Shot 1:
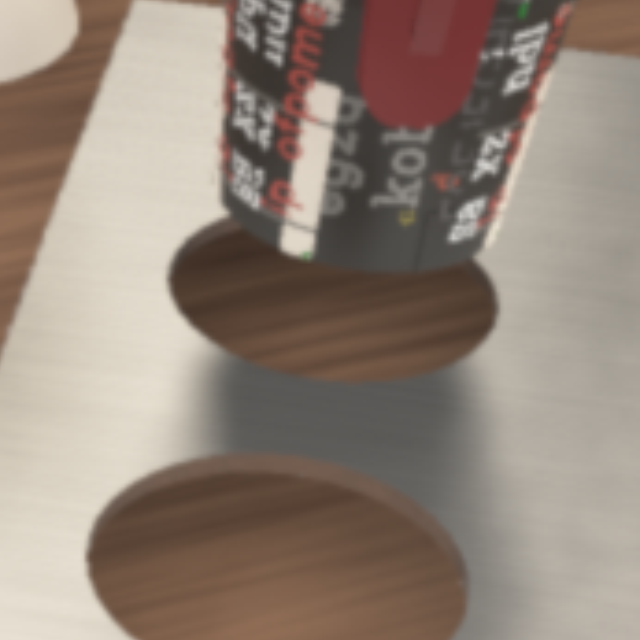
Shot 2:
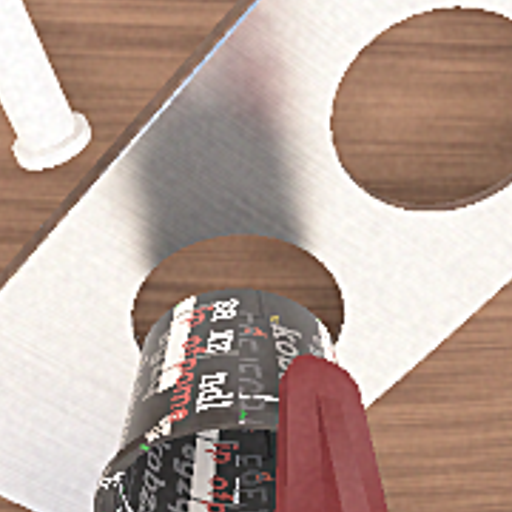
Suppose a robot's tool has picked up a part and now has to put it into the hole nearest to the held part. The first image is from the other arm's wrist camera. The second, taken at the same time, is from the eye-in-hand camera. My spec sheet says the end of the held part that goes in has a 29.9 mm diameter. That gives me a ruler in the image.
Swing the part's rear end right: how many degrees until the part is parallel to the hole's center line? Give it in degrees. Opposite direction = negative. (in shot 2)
+3
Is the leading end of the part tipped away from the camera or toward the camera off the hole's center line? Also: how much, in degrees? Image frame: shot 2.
Away, 1 degree
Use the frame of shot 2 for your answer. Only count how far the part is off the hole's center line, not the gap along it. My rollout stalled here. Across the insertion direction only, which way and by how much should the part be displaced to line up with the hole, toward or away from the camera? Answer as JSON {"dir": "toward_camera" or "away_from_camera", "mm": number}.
{"dir": "away_from_camera", "mm": 1}
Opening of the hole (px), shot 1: [331, 288]
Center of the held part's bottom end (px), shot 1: [356, 196]
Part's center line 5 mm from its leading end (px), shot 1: [364, 154]
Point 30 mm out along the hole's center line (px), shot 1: [362, 38]
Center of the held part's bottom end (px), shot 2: [238, 364]
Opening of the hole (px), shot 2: [238, 320]
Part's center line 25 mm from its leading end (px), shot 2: [239, 483]
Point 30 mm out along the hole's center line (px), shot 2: [251, 454]
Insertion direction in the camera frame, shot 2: [-0.07, -0.42, 0.91]
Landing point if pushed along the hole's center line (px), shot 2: [234, 315]
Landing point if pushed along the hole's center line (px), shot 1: [344, 292]
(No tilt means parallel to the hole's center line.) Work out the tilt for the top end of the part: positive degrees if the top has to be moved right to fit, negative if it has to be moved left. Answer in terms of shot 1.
-3°
